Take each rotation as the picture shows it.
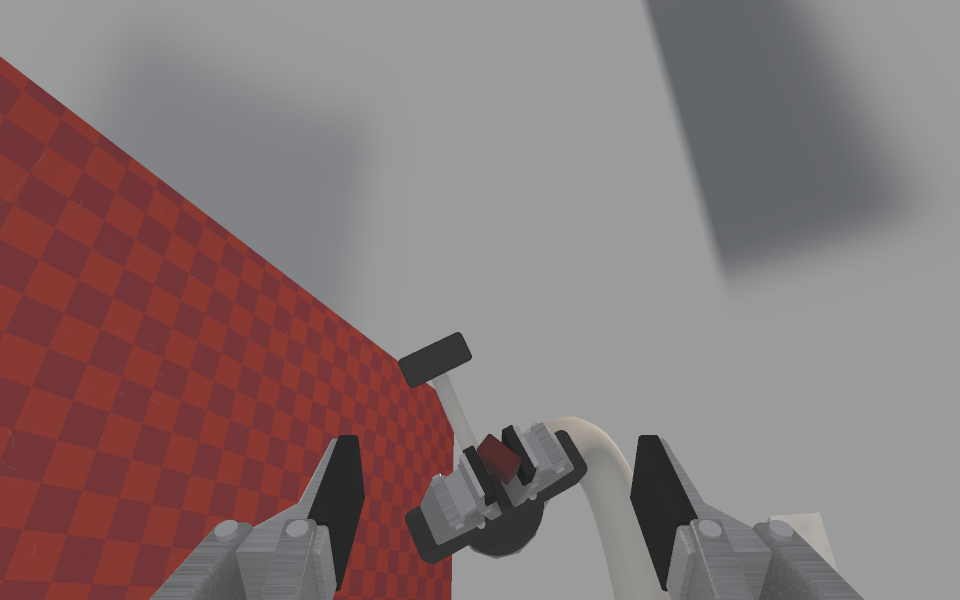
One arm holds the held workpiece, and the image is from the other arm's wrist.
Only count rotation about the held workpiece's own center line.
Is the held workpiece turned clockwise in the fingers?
No

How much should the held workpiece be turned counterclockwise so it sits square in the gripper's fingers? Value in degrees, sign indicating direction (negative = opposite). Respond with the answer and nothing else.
-24
